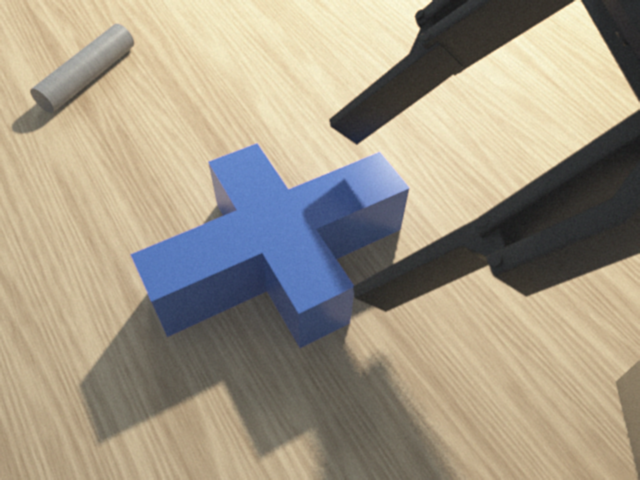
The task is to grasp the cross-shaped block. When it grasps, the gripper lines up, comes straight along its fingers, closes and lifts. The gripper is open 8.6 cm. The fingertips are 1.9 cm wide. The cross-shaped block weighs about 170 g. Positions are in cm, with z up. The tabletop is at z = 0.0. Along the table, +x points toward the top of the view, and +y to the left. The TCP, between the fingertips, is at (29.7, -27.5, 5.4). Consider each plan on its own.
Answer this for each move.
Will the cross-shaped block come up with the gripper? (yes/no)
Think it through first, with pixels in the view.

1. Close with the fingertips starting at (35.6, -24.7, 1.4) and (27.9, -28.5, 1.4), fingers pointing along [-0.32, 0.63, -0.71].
Open fingertips: (294, 167) and (373, 290)
Their height above the table: 1.4 cm
Way in: clear.
The fingers overlap it by 3.8 cm from their tips.
Width at the pads: 2.7 cm
Once gripped, the pads press on it head-on.
Weight: about 170 g
Center of mass: (277, 240)
The pads can hold that.
Answer: yes

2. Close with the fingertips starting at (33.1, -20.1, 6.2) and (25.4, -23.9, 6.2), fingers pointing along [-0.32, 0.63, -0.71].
Open fingertips: (189, 137) and (266, 283)
Their height above the table: 6.2 cm
Way in: clear.
Between the pads: nothing. They close 2.9 cm to the side of it.
Answer: no

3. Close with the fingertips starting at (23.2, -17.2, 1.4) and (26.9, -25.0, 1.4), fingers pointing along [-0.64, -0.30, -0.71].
Open fingertips: (111, 384) and (297, 309)
Their height above the table: 1.4 cm
Way in: a finger hits the cross-shaped block at (268, 230).
Answer: no

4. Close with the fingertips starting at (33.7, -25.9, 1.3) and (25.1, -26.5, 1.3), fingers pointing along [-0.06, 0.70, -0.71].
Open fingertips: (316, 195) and (331, 345)
Their height above the table: 1.3 cm
Way in: a finger hits the cross-shaped block at (384, 164).
Answer: no

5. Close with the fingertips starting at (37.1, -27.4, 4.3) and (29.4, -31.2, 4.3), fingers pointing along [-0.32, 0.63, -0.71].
Open fingertips: (345, 109) and (436, 229)
Their height above the table: 4.3 cm
Way in: clear.
Between the pads: nothing. They close 0.2 cm short of it.
Answer: no
